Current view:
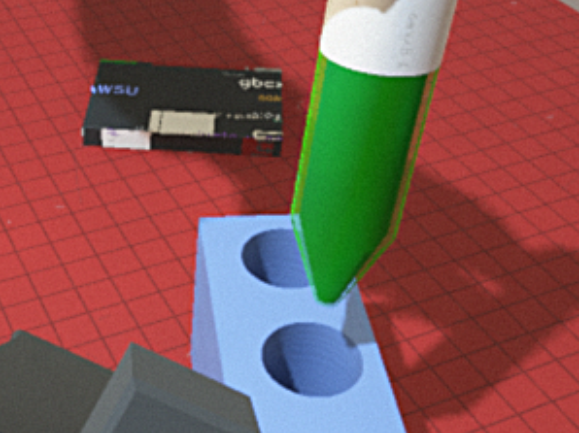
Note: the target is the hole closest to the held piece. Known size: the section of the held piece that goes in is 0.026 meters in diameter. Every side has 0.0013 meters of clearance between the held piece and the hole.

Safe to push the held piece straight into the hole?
Not yet. Tilt the held piece's rear end 9 degrees to the near side, pivoting on its tip. Then push it straight in.
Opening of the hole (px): (312, 358)
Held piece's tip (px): (326, 300)
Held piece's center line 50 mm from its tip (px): (364, 124)
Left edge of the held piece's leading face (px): (314, 297)
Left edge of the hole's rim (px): (261, 347)
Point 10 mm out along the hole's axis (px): (316, 333)
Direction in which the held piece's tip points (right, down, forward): [-0.05, 0.81, 0.59]
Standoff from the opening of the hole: 23 mm
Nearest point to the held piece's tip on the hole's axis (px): (324, 298)
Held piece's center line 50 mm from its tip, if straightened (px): (359, 139)
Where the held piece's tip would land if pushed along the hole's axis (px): (314, 360)
